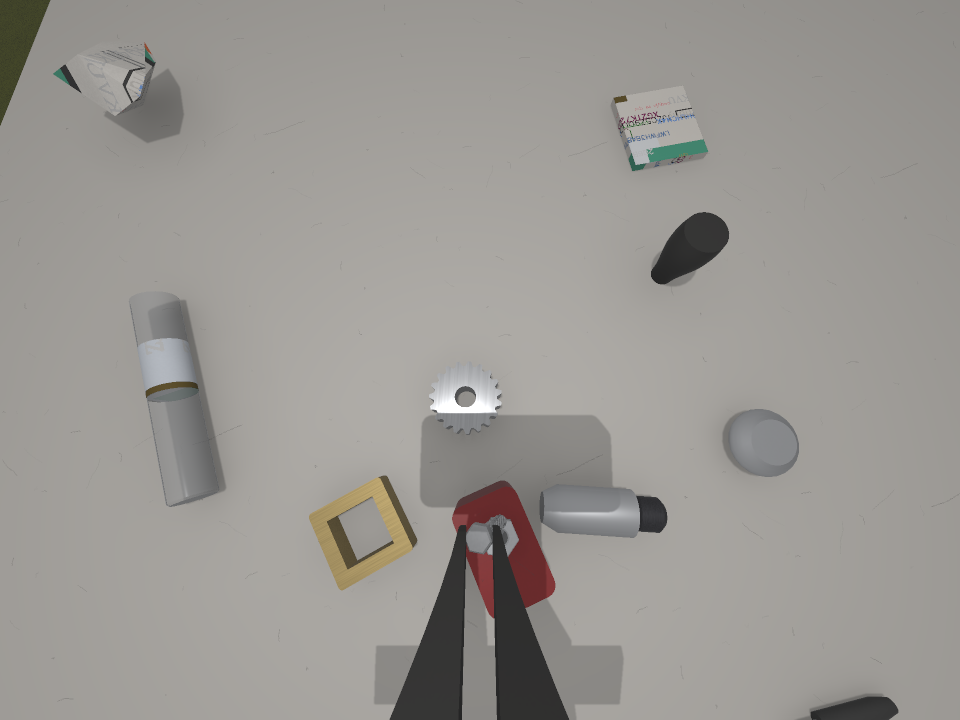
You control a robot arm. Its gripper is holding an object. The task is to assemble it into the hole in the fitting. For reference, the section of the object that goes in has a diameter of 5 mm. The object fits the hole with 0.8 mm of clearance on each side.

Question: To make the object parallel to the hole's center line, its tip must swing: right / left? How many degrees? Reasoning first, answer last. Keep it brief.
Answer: Tip at (500, 521)
20 mm back along its center line: (486, 532)
If it were straight, that would be at (503, 533)
The difference has a component of 17.4 px left
At about 3.1 px/mm, that's 17.4 / 3.1 = 5.6 mm
Its rear end leans asin(5.6 / 20) = 16° that way, so its tip points right
Final answer: 16 degrees left
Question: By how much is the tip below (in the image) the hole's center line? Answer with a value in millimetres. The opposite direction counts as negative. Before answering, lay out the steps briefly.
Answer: Tip at (500, 521), hole at (499, 537)
Gap along the axis ≈ 9.6 mm
Pushed straight in, it lands at (499, 516)
Its miss has a component of 21.2 px toward the top of the picture
Scale that way ≈ 2.7 px/mm
Offset = 21.2 / 2.7 = 7.9 mm
Final answer: -7.9
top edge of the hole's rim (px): (499, 529)
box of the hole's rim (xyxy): [491, 529, 507, 546]
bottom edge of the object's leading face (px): (500, 528)
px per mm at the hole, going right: 2.5
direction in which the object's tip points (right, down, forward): [0.28, 0.20, 0.94]
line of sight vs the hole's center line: 13 degrees
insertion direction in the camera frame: [0.00, 0.21, 0.98]
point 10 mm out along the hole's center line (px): (501, 544)
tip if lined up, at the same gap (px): (500, 544)
